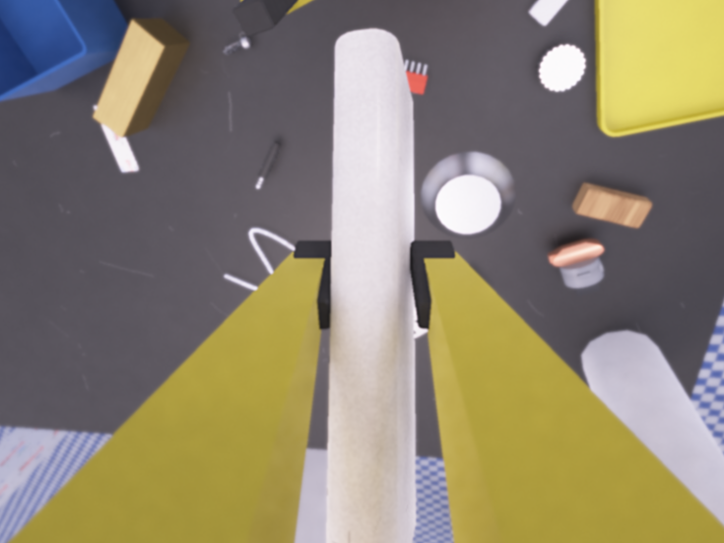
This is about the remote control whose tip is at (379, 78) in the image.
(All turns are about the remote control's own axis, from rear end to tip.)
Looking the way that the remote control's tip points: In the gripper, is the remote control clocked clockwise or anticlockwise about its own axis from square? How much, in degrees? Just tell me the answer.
12° anticlockwise

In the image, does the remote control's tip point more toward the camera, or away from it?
Away
